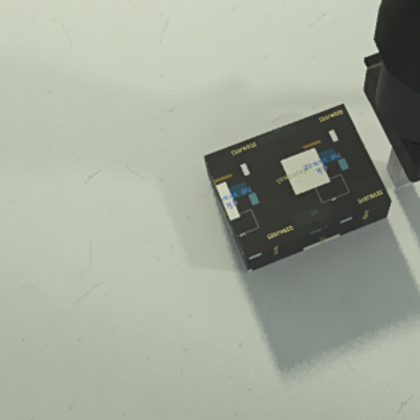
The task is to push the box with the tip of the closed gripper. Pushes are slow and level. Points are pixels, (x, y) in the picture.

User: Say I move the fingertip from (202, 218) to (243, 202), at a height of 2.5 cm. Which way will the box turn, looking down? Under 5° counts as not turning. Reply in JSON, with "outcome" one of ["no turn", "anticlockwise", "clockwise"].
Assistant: {"outcome": "no turn"}
